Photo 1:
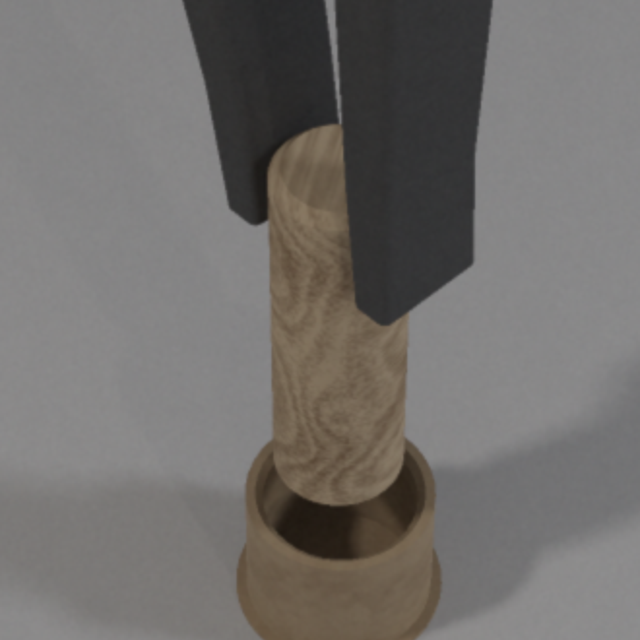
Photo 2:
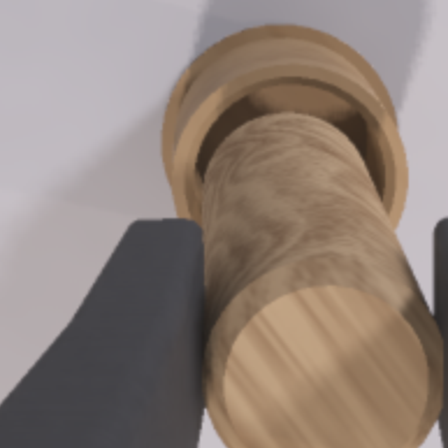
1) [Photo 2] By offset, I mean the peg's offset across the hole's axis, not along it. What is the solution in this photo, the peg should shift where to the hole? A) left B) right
B
